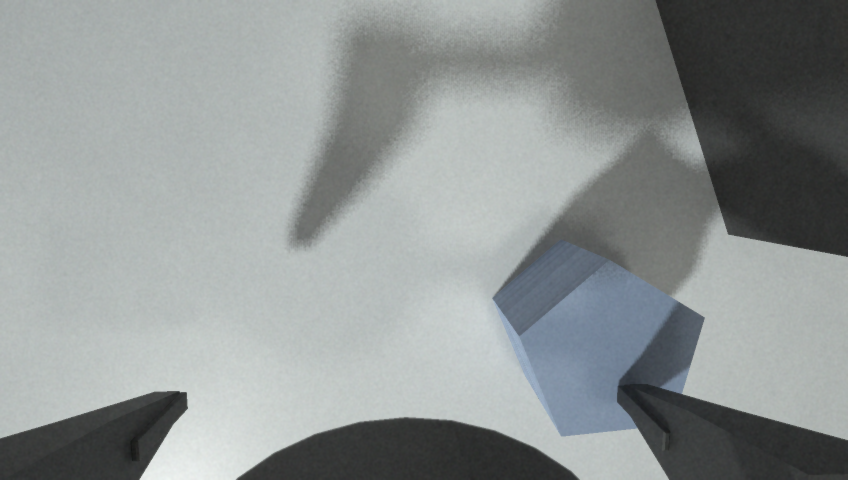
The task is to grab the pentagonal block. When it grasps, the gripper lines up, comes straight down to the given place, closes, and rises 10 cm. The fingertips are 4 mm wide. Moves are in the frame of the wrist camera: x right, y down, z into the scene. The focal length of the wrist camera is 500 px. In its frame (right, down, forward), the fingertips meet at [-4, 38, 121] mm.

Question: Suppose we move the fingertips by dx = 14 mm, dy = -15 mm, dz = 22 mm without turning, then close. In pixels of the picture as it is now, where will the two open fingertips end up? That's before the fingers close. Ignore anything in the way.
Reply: [273, 322] and [633, 318]

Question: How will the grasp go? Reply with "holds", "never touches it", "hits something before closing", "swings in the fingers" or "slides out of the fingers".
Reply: hits something before closing

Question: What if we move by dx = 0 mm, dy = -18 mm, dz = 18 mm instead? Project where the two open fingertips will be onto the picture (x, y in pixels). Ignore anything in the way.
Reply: [218, 312] and [592, 309]

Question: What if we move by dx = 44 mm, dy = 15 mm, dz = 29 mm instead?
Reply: [382, 420] and [724, 414]
